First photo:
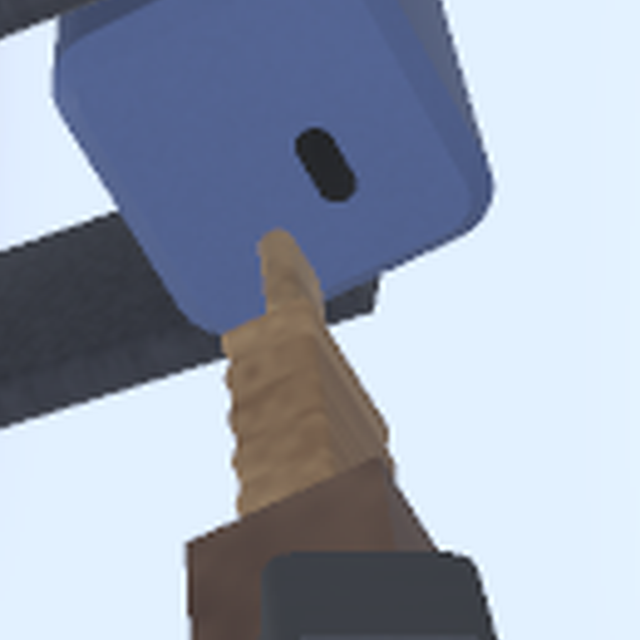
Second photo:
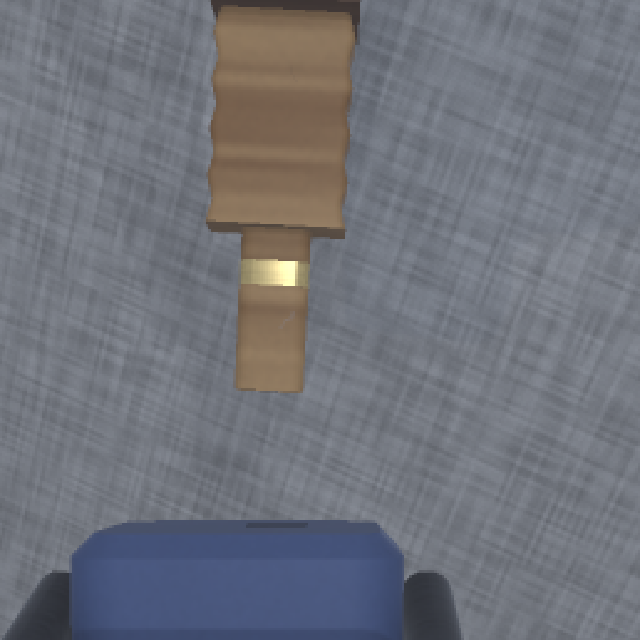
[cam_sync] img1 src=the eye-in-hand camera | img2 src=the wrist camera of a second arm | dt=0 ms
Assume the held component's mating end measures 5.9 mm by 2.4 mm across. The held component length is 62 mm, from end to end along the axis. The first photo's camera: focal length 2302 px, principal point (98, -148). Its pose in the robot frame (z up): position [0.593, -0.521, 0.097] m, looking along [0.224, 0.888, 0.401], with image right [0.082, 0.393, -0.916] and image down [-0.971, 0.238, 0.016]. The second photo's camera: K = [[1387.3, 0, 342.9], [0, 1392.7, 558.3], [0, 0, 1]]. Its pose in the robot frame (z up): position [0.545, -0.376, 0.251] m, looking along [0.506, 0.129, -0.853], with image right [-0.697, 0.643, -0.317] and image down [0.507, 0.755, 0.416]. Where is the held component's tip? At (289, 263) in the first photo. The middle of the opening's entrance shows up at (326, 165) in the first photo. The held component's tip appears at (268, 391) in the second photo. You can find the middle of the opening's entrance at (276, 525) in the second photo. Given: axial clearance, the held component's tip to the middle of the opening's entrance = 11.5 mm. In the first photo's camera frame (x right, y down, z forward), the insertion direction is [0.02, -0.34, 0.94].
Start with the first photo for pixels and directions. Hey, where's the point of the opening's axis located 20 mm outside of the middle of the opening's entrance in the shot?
(348, 316)
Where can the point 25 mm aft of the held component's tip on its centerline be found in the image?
(323, 510)
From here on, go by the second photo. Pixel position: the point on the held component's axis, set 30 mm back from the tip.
(286, 28)
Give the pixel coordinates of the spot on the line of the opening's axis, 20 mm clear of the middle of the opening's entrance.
(276, 294)
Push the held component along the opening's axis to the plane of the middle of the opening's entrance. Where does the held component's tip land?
(269, 527)
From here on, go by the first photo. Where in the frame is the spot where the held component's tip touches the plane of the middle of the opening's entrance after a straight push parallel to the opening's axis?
(280, 180)
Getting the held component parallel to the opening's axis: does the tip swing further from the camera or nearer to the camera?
further
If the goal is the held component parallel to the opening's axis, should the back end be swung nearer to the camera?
yes
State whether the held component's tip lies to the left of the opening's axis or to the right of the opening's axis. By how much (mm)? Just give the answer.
left, 3.3 mm
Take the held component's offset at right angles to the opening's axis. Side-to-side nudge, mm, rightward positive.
3.3 mm
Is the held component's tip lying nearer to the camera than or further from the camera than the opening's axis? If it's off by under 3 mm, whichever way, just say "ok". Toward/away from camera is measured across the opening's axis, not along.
ok
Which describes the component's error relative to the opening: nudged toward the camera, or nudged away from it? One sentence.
It's nudged away from the camera.
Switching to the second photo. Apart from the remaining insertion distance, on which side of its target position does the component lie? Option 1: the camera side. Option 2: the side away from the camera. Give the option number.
1
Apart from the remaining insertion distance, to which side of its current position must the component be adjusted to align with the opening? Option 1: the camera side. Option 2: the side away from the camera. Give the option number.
2
